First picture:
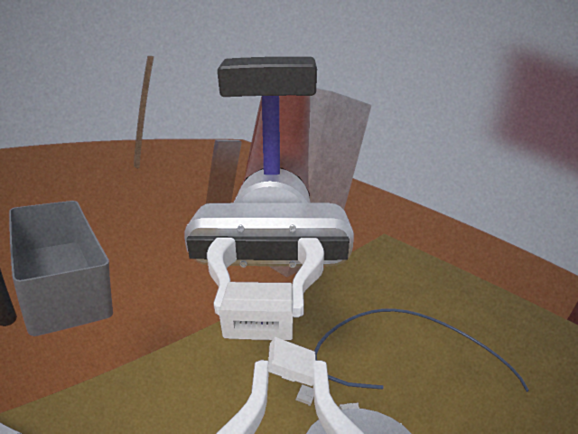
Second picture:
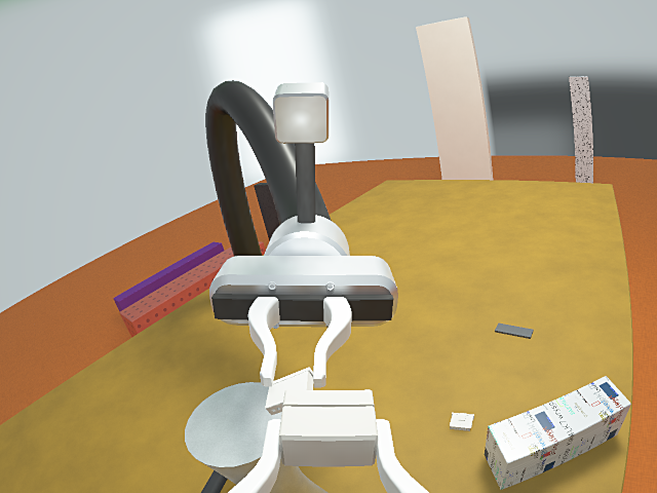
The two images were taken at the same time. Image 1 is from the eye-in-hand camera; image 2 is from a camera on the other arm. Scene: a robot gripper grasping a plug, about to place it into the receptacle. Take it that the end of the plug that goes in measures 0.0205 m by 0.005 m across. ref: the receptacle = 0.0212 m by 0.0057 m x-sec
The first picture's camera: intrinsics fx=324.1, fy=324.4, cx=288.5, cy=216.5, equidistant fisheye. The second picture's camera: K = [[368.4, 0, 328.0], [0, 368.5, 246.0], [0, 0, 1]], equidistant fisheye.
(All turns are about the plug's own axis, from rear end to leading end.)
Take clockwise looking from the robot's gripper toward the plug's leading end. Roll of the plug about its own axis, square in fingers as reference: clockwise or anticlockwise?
Clockwise
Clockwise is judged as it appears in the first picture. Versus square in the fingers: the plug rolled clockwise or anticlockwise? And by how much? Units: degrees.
Clockwise, 29 degrees
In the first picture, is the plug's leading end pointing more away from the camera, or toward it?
Away
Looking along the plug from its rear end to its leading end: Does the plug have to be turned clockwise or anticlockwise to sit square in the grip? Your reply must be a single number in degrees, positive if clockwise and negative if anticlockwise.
-29
